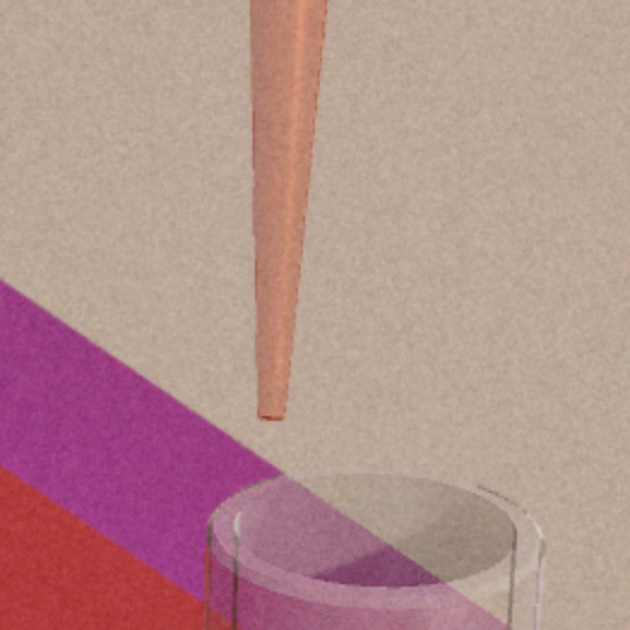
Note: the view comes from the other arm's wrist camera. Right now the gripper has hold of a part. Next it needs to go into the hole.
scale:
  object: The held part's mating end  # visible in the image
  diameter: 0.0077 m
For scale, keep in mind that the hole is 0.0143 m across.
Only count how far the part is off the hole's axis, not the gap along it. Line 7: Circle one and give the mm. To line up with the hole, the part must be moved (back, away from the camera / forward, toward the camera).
Forward, toward the camera, 11 mm
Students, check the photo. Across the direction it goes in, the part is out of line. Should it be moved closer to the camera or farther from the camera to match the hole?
Closer
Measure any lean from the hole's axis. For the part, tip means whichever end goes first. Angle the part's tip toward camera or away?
away
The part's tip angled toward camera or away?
toward
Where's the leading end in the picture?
(271, 418)
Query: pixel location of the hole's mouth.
(376, 525)
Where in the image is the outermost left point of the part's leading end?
(257, 417)
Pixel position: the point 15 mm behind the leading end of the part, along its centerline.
(282, 151)
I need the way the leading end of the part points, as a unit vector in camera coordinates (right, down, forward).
[-0.04, 1.00, 0.02]
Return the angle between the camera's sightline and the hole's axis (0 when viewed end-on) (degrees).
67
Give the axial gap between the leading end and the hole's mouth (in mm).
2
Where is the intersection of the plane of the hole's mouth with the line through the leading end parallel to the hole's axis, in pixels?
(270, 445)
